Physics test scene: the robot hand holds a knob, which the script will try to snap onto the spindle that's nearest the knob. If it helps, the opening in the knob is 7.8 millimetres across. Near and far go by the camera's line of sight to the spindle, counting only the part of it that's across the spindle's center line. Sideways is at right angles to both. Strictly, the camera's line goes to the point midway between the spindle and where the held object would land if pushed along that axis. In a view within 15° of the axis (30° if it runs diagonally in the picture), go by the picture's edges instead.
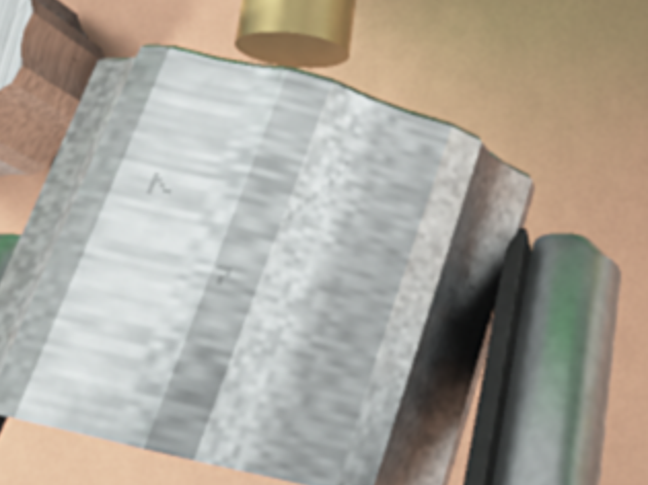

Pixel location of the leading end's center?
(325, 130)

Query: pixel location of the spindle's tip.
(292, 50)

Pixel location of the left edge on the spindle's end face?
(234, 44)

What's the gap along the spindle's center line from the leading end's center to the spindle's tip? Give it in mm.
5 mm

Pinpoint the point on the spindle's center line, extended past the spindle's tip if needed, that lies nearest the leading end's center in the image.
(281, 127)

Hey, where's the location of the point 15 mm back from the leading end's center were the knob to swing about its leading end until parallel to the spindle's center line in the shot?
(295, 359)

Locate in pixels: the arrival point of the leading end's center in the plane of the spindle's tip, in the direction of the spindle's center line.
(335, 54)

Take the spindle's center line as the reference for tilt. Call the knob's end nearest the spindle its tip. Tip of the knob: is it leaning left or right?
Right.

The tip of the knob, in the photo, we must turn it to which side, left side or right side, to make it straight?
left

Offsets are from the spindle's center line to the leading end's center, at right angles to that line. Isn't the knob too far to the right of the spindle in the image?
Yes

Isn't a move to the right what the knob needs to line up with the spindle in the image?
No
